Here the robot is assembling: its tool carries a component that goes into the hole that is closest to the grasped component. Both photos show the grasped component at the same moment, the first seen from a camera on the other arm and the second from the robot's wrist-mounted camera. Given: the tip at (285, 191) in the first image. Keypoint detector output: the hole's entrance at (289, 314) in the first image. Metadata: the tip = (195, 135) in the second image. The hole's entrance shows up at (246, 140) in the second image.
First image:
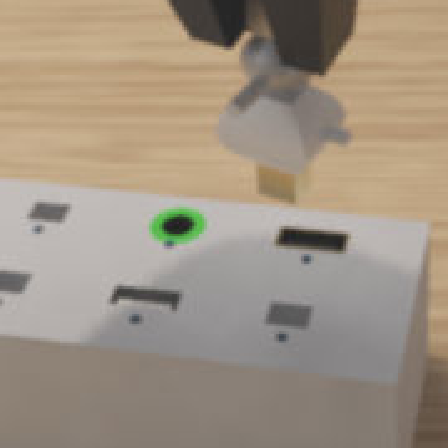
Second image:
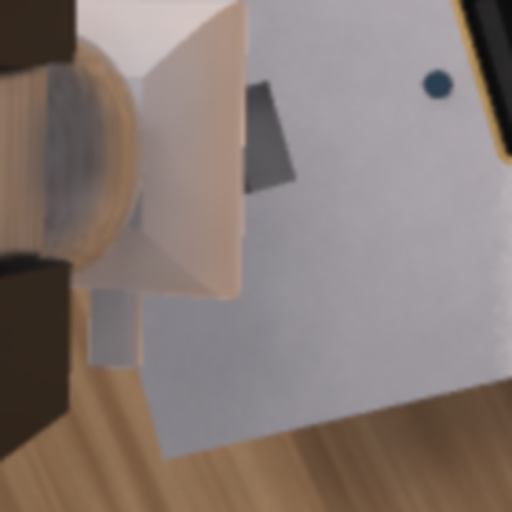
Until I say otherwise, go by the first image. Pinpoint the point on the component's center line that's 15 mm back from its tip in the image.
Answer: (280, 115)
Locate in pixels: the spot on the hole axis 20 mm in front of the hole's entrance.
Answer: (282, 224)
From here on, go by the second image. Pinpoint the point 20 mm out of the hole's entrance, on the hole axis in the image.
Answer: (163, 150)
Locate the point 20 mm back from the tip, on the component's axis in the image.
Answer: (84, 149)
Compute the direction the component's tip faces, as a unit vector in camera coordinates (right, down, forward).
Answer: [0.37, 0.03, 0.93]
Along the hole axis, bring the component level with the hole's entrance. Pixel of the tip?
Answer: (291, 125)
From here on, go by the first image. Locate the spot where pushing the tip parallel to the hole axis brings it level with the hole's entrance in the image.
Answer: (292, 300)
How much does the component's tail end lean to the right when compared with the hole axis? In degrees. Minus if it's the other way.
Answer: 0
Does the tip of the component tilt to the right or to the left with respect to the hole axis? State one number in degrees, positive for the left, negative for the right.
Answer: 0
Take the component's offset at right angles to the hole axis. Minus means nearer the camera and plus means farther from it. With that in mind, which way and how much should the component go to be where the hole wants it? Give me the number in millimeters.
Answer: -3.4 mm
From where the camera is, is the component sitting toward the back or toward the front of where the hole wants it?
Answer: back
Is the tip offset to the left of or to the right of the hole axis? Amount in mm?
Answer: 0.8 mm right
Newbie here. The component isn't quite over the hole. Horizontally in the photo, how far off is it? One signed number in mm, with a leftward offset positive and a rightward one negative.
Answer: -0.8 mm
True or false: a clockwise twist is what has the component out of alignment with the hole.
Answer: True
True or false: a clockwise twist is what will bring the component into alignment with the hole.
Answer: False
